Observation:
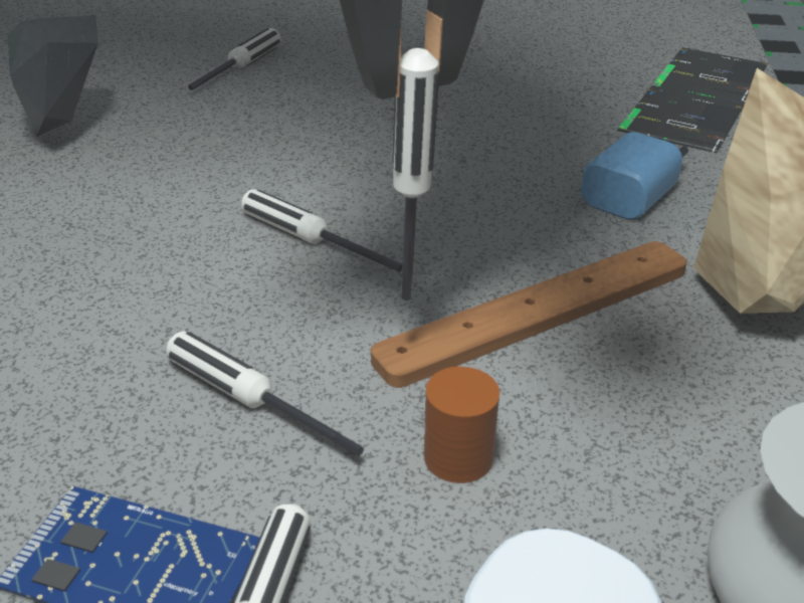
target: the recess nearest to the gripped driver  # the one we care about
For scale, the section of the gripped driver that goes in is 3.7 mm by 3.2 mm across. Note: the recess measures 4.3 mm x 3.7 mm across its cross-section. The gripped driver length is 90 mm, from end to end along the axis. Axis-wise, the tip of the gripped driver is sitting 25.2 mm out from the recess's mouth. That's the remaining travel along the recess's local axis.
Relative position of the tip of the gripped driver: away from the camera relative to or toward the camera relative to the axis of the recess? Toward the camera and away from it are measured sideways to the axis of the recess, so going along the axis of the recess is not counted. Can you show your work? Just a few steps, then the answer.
Tip at (406, 298), recess at (401, 349)
Gap along the axis ≈ 25.2 mm
Pushed straight in, it lands at (405, 353)
Its miss has a component of 4.2 px toward the camera
Scale that way ≈ 1.76 px/mm
Offset = 4.2 / 1.76 = 2.4 mm
Answer: toward
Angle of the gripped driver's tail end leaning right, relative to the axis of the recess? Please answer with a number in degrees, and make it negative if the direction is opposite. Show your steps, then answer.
Tip at (406, 298)
50 mm back along its center line: (412, 173)
If it were straight, that would be at (407, 171)
The difference has a component of 4.7 px right
At about 3.17 px/mm, that's 4.7 / 3.17 = 1.5 mm
Its tail end leans asin(1.5 / 50) = 2° that way, so its tip points left
Answer: 2
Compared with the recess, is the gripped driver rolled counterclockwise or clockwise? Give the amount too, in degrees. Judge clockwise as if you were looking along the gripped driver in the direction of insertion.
Hard to tell from this view: probably between 29 deg clockwise and 8 deg counterclockwise. I'd look again from closer, or from another side.
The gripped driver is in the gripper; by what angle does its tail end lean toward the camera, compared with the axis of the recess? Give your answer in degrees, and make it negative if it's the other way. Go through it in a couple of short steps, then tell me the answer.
If it were straight, the gripped driver would be seen about 53° from end-on
It's seen about 52° from end-on
Its tail end leans 53 - 52 = 1° toward the camera, so its tip points away from the camera
Answer: 1
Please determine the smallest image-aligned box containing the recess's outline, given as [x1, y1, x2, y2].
[396, 345, 406, 352]
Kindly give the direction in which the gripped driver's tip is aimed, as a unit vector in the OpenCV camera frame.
[-0.03, 0.78, 0.62]
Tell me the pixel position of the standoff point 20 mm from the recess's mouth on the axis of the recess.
(402, 305)
